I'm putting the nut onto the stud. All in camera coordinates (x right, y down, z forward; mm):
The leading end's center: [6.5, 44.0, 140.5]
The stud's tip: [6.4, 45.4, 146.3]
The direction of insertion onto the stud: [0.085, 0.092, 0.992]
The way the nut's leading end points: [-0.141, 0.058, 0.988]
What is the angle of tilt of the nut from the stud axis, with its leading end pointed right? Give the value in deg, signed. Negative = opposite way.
-13
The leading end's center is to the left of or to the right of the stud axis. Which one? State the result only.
right
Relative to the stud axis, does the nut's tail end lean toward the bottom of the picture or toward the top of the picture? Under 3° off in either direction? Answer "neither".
neither
